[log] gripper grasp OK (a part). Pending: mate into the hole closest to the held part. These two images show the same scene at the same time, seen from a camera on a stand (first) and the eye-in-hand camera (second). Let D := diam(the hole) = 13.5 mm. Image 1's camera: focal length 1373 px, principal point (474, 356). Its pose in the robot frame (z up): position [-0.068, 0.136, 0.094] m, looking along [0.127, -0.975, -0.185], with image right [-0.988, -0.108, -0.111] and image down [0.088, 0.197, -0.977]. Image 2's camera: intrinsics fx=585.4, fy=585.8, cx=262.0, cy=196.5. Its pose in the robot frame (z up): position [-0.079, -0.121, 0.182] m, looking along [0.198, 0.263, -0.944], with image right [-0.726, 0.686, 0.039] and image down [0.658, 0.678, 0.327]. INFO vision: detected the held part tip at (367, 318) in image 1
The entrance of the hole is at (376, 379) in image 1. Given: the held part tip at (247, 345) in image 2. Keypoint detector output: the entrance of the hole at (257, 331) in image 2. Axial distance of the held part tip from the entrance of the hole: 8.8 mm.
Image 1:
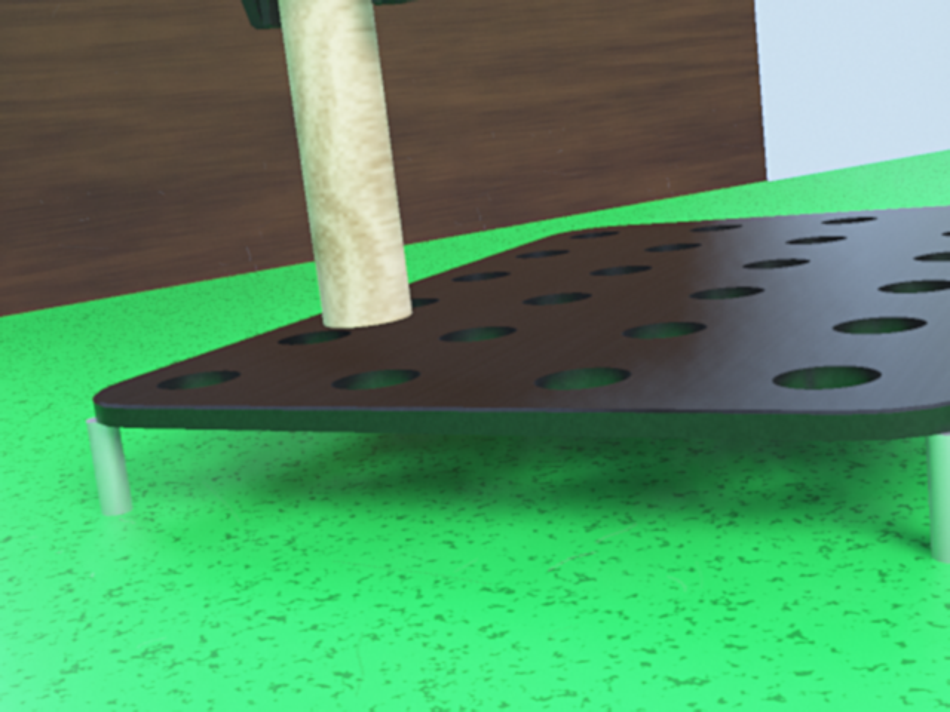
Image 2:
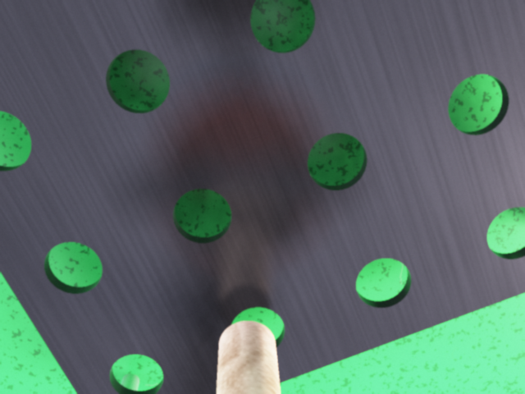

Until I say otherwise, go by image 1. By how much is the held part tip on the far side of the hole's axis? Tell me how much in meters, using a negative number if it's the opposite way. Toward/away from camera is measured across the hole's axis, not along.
0.003
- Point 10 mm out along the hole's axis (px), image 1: (367, 313)
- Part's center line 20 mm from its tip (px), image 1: (350, 185)
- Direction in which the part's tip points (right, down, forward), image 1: [0.12, 0.97, 0.19]
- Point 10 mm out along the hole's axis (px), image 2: (258, 354)
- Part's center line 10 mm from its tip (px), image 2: (247, 371)
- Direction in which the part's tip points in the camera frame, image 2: [-0.04, -0.33, 0.94]
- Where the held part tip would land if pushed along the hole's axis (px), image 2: (246, 325)
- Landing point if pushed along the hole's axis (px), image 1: (375, 375)

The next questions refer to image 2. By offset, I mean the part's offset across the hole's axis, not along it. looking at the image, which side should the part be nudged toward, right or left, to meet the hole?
right

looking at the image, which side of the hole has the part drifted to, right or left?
left

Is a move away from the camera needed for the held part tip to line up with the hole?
Yes
